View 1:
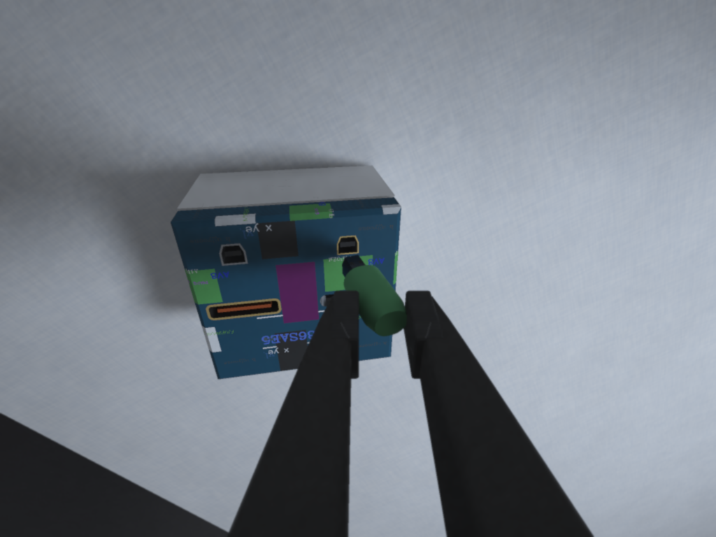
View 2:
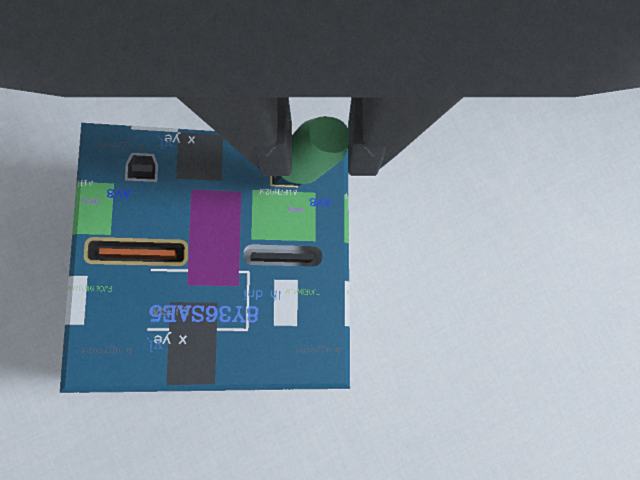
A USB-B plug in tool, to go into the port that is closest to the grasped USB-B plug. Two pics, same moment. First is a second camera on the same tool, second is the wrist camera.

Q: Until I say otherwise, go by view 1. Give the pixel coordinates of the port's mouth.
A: (347, 245)

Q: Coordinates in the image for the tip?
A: (351, 263)

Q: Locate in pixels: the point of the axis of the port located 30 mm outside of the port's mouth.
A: (360, 284)

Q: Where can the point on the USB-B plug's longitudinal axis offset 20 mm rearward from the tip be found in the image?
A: (369, 291)

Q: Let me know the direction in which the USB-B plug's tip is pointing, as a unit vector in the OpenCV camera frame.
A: [-0.34, -0.50, 0.79]

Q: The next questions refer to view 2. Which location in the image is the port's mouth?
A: (284, 174)

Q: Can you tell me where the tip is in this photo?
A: (287, 174)

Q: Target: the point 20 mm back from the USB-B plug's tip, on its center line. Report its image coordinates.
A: (307, 155)

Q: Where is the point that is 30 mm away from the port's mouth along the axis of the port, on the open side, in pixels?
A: (295, 144)

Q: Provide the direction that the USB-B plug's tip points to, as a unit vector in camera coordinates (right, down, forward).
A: [-0.34, 0.16, 0.93]

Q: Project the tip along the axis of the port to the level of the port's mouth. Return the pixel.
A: (283, 182)

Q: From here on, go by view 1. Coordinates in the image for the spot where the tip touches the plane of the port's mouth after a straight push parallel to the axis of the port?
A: (347, 251)

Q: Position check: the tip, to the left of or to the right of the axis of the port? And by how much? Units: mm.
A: 1 mm left

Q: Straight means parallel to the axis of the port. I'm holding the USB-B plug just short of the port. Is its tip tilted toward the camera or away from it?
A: Toward the camera.

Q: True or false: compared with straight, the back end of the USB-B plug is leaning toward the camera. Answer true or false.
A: false

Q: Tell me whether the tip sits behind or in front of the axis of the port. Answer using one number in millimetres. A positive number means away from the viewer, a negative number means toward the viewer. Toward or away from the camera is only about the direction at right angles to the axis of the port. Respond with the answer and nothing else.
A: +3

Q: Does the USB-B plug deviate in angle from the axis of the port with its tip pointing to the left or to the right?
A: left

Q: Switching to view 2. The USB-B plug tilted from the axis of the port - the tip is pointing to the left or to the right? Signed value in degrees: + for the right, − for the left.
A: -10

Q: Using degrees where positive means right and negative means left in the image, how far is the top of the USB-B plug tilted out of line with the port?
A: 10°
